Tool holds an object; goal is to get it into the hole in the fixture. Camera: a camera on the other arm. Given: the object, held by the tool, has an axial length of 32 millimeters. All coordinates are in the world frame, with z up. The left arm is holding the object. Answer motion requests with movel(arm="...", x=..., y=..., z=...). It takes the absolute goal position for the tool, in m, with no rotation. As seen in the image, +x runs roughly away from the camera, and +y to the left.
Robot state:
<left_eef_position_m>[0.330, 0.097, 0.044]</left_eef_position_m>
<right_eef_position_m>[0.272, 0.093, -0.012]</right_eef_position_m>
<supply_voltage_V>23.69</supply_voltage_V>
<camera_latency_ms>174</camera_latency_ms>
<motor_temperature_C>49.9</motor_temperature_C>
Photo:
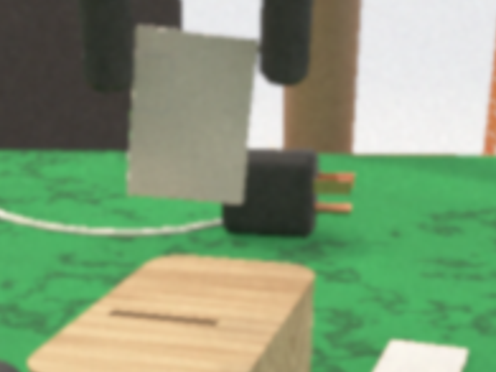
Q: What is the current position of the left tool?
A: [0.330, 0.097, 0.044]
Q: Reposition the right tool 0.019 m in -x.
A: movel(arm="right", x=0.253, y=0.093, z=-0.012)
